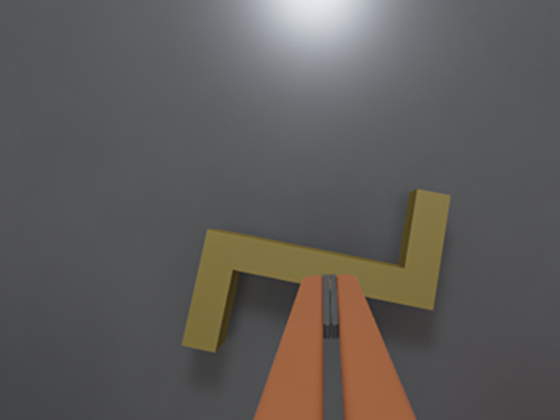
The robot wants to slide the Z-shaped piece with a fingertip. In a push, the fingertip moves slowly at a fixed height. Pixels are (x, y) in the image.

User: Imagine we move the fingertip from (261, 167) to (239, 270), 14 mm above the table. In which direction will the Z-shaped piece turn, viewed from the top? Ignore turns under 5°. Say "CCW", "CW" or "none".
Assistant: CCW
